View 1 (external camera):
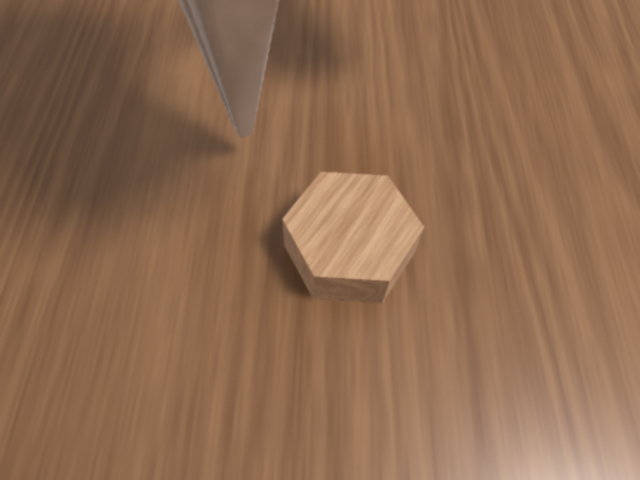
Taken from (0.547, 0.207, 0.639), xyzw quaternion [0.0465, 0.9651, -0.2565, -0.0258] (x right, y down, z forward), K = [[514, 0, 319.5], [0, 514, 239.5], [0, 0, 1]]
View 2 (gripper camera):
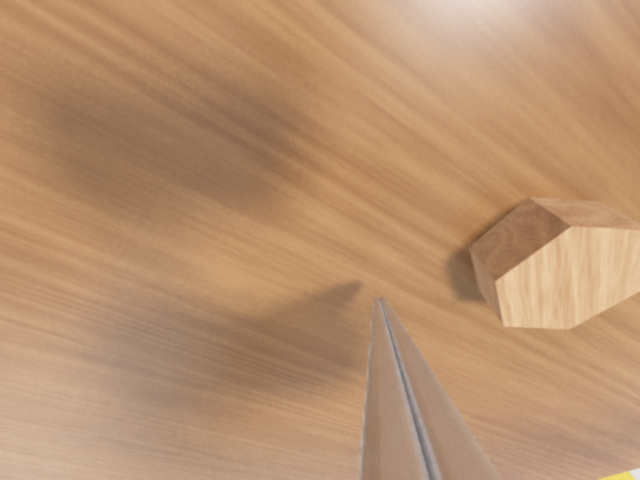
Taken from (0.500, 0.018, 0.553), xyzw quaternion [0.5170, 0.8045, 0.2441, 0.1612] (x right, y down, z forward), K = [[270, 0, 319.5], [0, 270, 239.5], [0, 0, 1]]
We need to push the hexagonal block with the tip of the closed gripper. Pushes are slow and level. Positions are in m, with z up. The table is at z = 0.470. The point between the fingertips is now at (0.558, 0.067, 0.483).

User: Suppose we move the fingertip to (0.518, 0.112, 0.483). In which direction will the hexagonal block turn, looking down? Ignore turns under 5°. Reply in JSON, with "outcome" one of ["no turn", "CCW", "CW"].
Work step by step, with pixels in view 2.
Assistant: The push goes from (378, 301) to (561, 262).
In view 2, it goes mostly right.
The center of mass is at (550, 266). Projected to the push's height, it's at (558, 274).
The push's line passes above the center of mass.
Pushing right, above the center of mass, turns it clockwise.
Answer: {"outcome": "CW"}
